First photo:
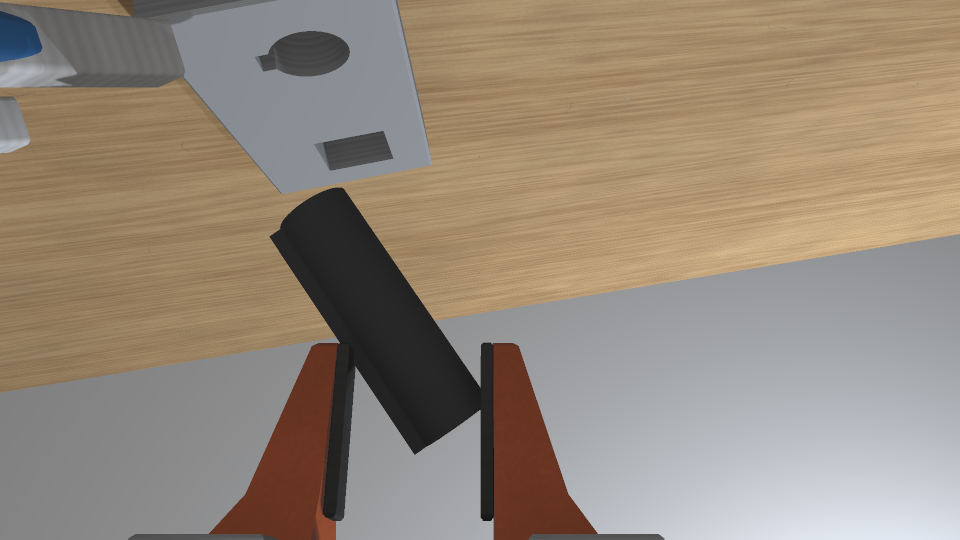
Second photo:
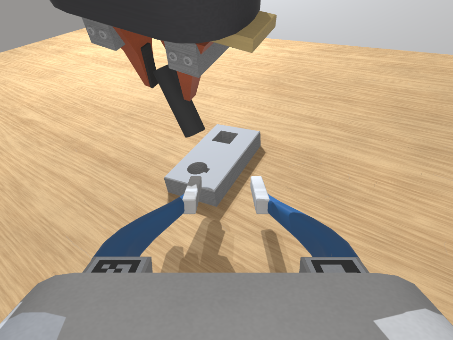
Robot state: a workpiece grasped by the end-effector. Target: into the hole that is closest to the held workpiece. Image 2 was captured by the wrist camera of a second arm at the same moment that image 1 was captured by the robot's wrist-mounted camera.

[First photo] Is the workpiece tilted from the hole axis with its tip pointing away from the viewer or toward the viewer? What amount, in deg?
2° toward
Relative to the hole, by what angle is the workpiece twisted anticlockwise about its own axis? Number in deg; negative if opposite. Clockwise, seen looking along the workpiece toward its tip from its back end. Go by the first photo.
4
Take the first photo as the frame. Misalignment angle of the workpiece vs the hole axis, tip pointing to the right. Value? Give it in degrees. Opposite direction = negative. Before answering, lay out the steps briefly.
Tip at (313, 210)
30 mm back along its center line: (411, 355)
If it were straight, that would be at (339, 384)
The difference has a component of 76.7 px to the right
At about 6.22 px/mm, that's 76.7 / 6.22 = 12.3 mm
Its back end leans asin(12.3 / 30) = 24° that way, so its tip points to the left
=> -24
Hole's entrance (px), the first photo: (309, 54)
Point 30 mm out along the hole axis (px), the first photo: (333, 209)
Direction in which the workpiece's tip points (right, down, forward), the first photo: [-0.57, -0.81, 0.11]
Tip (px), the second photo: (194, 133)
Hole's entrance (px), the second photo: (197, 168)
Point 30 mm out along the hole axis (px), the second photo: (189, 131)
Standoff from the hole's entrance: 29.5 mm
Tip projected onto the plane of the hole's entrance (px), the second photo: (201, 169)
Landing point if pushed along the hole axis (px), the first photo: (290, 57)
